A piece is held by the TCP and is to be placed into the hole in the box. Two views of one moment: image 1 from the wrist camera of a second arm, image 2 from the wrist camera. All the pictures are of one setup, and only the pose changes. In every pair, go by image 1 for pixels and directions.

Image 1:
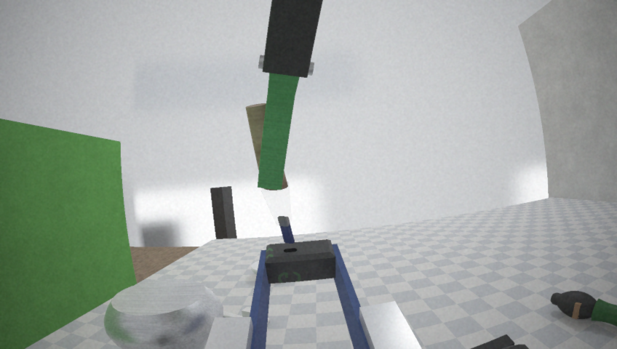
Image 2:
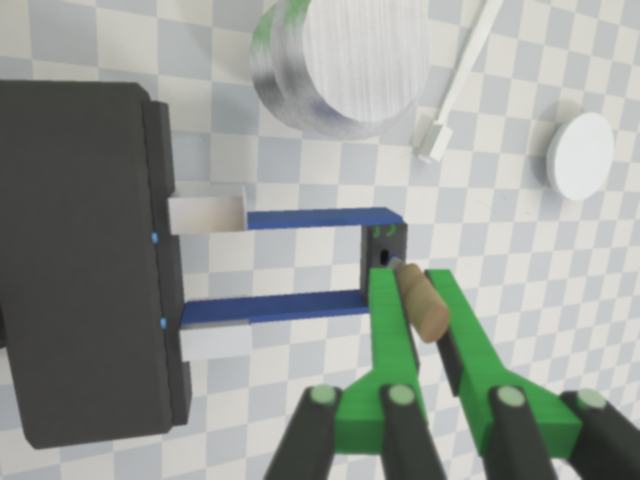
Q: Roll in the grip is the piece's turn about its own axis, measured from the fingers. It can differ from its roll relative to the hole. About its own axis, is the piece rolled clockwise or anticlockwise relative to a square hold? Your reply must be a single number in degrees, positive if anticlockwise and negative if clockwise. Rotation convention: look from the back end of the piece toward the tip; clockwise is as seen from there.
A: -27
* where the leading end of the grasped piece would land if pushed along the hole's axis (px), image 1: [290, 248]
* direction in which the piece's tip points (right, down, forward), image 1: [0.17, 0.89, 0.42]
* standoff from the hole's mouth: 4.1 mm

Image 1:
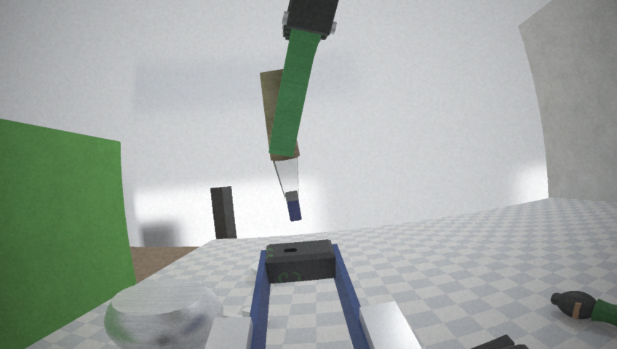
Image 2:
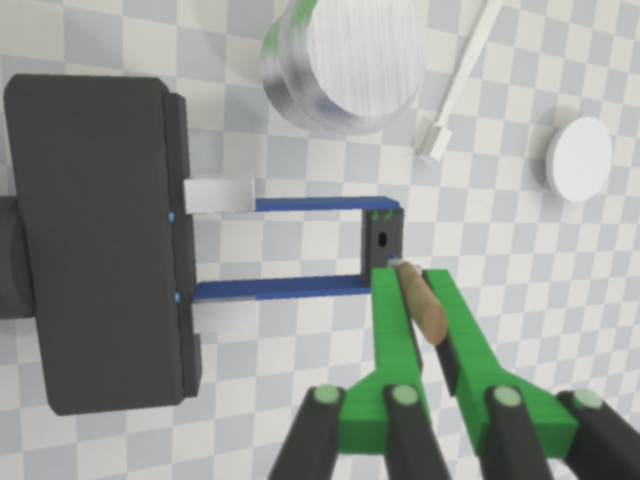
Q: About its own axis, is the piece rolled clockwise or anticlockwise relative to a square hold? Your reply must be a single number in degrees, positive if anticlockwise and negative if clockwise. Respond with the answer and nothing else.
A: 0
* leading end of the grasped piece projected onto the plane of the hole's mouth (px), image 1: [298, 249]
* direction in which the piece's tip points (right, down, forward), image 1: [0.13, 0.91, 0.39]
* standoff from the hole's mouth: 17.5 mm

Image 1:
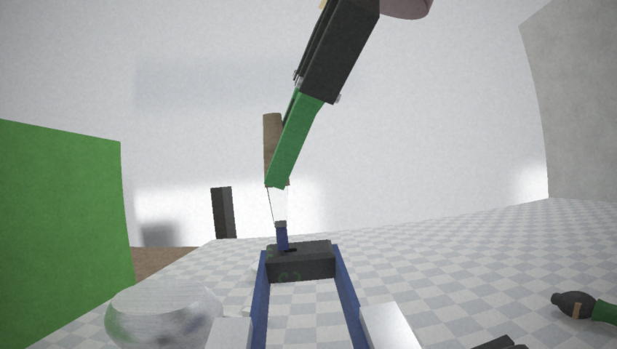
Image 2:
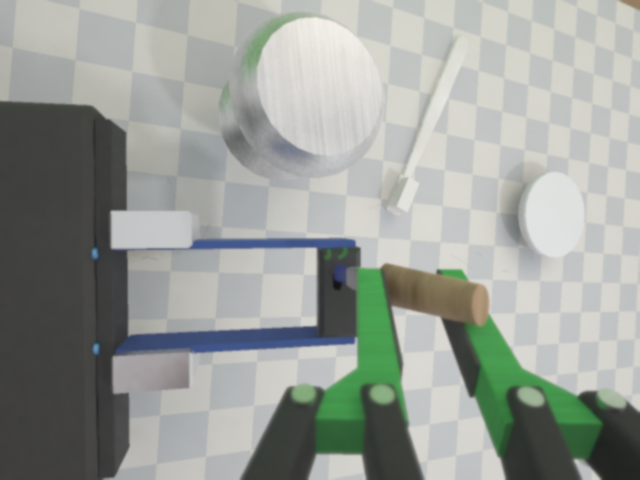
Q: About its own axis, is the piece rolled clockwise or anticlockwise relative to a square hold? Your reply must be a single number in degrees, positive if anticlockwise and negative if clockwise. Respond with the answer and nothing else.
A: 0
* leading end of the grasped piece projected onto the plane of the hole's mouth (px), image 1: [283, 250]
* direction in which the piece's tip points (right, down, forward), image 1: [0.09, 0.99, -0.06]
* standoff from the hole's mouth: 0.6 mm

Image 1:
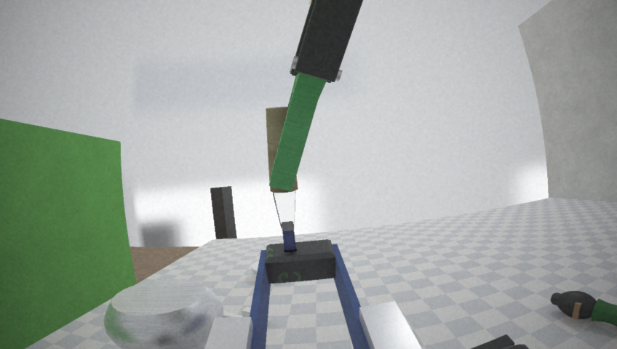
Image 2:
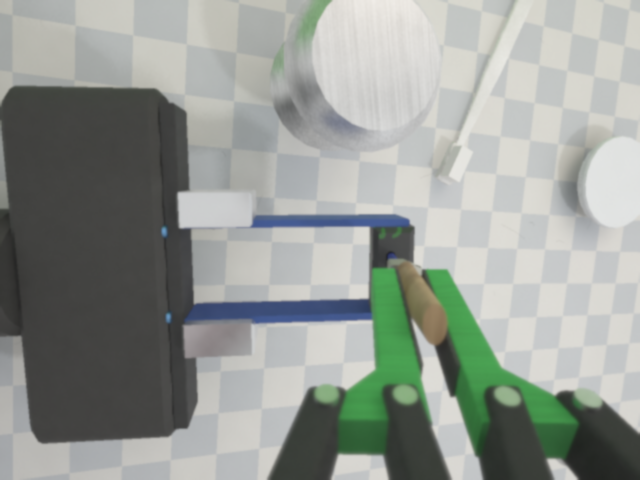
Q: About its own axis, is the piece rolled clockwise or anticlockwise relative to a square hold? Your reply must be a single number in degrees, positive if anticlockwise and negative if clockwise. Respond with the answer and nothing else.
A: 0
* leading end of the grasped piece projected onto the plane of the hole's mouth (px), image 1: [290, 250]
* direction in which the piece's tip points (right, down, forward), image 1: [0.06, 0.94, 0.32]
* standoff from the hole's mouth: 1.1 mm

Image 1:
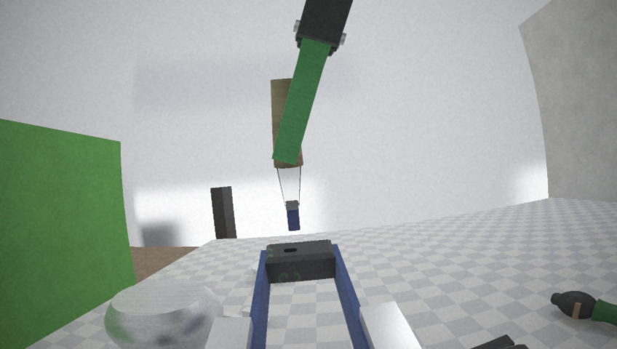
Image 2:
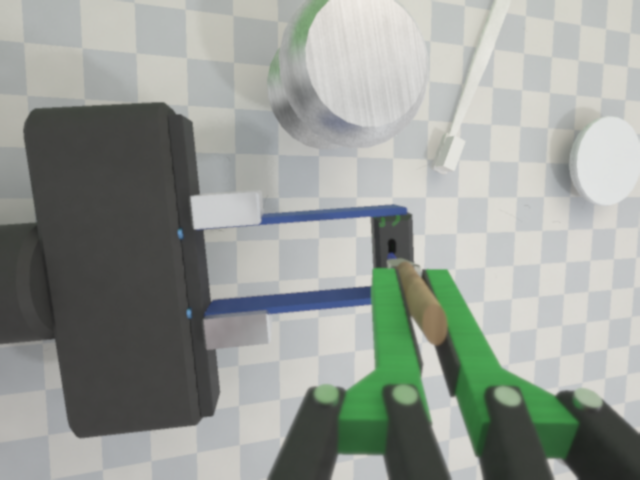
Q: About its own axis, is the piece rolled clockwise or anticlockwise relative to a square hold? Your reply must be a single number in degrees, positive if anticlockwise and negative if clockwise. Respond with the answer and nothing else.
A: 5
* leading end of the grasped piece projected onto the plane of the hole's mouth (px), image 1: [296, 252]
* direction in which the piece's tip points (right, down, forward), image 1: [0.06, 0.94, 0.32]
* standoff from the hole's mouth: 13.4 mm
